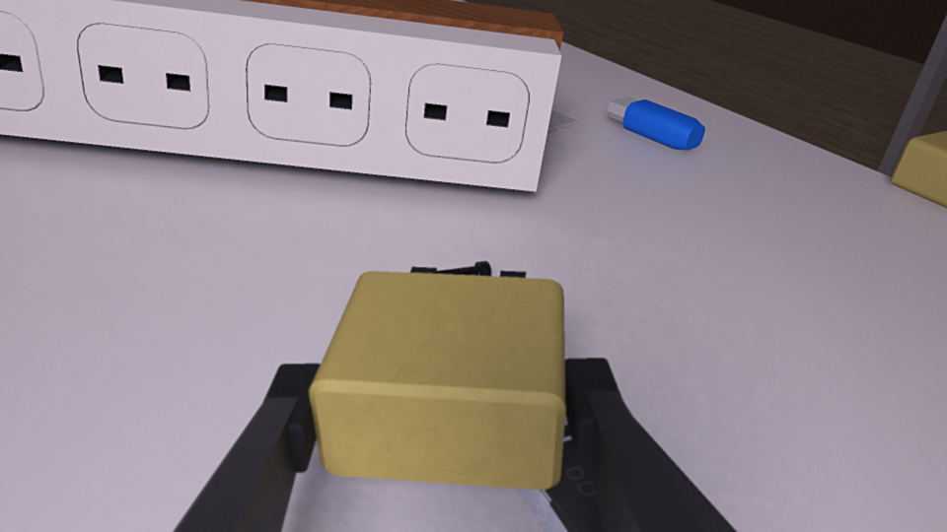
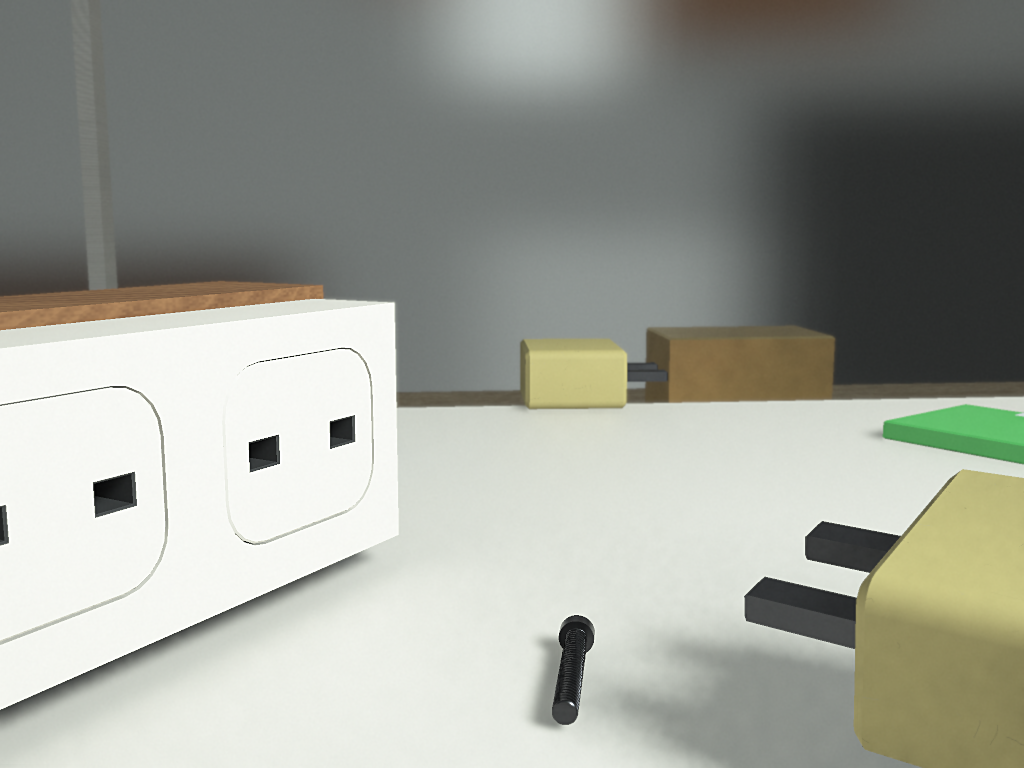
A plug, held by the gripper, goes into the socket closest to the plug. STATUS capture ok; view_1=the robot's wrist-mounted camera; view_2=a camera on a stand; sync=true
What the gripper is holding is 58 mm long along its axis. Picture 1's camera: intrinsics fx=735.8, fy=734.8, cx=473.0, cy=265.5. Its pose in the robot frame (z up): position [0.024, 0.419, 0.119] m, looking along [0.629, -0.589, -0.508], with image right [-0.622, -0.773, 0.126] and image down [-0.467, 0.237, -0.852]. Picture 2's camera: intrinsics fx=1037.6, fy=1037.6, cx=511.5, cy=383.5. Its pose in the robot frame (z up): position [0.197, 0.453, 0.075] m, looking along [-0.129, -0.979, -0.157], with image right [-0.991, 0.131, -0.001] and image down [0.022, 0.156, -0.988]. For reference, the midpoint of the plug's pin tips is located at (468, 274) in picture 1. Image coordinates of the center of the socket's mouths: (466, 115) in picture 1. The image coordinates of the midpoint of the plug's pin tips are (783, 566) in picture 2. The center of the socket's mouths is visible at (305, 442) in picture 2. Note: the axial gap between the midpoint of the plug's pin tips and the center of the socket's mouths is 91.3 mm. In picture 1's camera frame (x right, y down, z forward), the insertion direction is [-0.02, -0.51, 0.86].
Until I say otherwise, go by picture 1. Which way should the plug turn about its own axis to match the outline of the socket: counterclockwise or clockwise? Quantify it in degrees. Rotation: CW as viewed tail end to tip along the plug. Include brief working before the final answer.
Across its tip, its midline runs from (412, 272) to (525, 277)
Matched to the socket, that would run from (412, 265) to (525, 283)
So it's rolled about 8° counterclockwise
Answer: Clockwise, 8°
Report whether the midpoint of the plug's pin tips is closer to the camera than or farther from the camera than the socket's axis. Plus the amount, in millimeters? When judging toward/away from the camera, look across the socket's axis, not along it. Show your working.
Picture 1: tip at (468, 274), socket at (466, 115)
Picture 2: tip at (783, 566), socket at (305, 442)
Let g be the gap along the axis, d the offset away from picture 1's camera, and s the offset to the right in picture 1
s ≈ -1.0 mm
In picture 1 it looks 38.8 mm out along the axis: 0.33 g + 0.94 d + 0.01 s = 38.8
In picture 2 it looks 71.3 mm out along the axis: 0.76 g + 0.27 d + 0.59 s = 71.3
Solving: g = 91.3 mm, d = 9.2 mm
Answer: Farther, 9.2 mm
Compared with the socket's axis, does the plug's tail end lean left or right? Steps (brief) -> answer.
Tip at (468, 274)
50 mm back along its center line: (441, 411)
If it were straight, that would be at (473, 412)
The difference has a component of 31.2 px left
At about 5.26 px/mm, that's 31.2 / 5.26 = 5.9 mm
Its tail end leans asin(5.9 / 50) = 7° that way, so its tip points right
Answer: Left
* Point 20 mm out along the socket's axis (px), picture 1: (467, 136)
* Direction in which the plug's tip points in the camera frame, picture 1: [0.10, -0.51, 0.85]
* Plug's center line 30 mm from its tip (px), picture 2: (1002, 615)
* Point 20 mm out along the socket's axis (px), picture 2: (390, 453)
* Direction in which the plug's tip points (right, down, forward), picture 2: [-0.80, -0.11, 0.59]
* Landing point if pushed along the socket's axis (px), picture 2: (308, 488)
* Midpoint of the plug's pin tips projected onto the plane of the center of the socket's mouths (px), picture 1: (464, 139)
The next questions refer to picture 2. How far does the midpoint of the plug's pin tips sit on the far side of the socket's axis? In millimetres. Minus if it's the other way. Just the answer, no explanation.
+3.1
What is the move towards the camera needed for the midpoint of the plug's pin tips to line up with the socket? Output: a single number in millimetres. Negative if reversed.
+3.1
